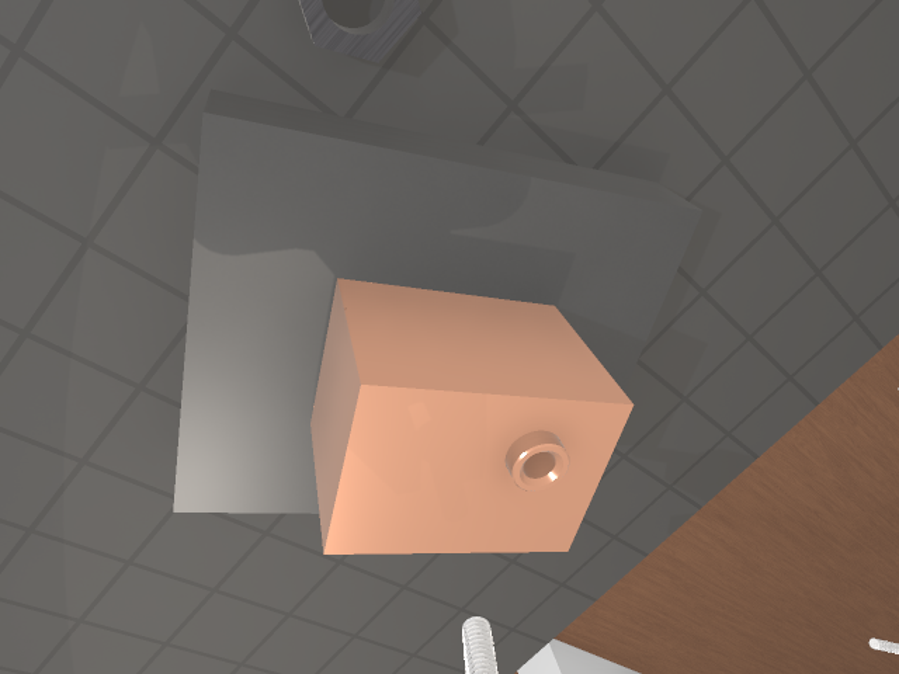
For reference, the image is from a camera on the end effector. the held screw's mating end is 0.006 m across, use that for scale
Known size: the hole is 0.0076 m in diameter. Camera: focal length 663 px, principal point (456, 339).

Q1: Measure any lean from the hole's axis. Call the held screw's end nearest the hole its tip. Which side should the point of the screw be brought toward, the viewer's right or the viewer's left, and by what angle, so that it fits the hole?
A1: The viewer's left, 5°

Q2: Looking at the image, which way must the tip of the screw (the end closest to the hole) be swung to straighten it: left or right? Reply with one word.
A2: left

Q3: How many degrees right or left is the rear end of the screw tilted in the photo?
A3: 5° left.

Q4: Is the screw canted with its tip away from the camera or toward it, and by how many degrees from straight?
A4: Tip away from the camera, 17°

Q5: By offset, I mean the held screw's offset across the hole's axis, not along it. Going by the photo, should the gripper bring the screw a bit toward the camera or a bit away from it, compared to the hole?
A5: A bit toward the camera, 14.4 mm.

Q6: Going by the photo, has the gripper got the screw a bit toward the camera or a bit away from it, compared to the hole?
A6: A bit away from the camera, 14.4 mm.

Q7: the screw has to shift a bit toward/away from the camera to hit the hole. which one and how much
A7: toward, 14.4 mm

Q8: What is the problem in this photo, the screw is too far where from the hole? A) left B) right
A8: A

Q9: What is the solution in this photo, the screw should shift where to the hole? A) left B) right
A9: B
